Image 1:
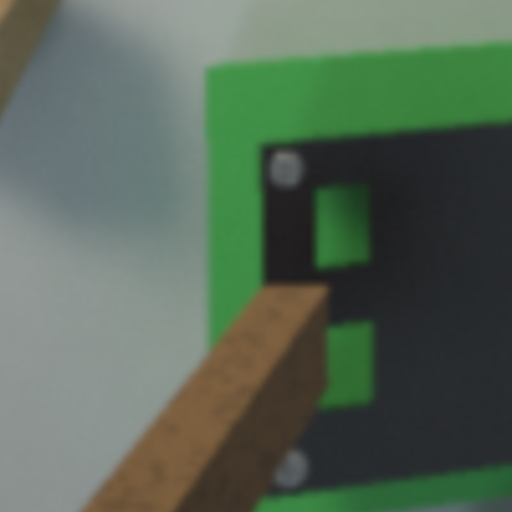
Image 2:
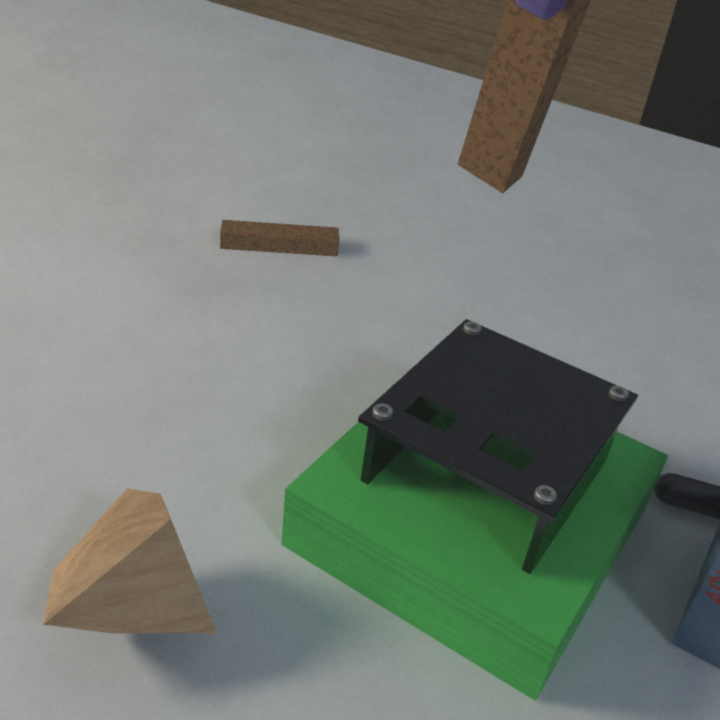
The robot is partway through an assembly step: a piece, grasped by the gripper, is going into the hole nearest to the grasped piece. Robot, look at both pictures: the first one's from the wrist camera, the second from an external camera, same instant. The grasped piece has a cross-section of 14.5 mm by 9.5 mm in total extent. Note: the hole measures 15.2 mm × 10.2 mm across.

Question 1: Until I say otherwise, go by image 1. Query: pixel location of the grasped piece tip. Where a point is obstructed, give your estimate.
[296, 334]
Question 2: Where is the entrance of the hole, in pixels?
[342, 226]
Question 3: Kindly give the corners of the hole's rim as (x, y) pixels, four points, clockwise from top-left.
[315, 189], [367, 184], [369, 262], [317, 268]
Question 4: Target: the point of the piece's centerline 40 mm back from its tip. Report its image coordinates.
[186, 495]
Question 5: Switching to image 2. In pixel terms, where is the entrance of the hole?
[432, 413]
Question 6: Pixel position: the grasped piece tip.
[489, 171]
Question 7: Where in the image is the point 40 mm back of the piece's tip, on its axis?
[536, 36]
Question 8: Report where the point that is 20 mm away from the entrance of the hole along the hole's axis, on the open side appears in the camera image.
[442, 364]
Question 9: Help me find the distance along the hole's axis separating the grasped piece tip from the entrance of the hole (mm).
84.8 mm
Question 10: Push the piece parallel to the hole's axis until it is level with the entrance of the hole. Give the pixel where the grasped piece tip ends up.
[439, 416]
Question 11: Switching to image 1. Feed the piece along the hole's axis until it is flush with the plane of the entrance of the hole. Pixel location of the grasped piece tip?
[343, 238]
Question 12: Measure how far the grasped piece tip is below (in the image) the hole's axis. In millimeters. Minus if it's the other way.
2.5
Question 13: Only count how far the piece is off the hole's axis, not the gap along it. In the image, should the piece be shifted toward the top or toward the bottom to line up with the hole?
Toward the top
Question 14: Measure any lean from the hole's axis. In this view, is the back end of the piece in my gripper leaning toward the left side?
Yes
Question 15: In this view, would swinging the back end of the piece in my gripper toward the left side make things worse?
Yes
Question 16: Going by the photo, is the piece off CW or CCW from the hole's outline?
It's off 3.1° CW.
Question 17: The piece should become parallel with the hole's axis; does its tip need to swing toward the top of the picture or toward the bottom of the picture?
Down
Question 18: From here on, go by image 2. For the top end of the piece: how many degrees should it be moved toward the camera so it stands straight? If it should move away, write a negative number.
-15.2°
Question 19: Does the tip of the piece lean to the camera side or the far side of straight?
It leans to the far side, by 15.2°.
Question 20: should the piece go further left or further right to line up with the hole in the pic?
further left
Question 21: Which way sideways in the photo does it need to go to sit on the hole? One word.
left
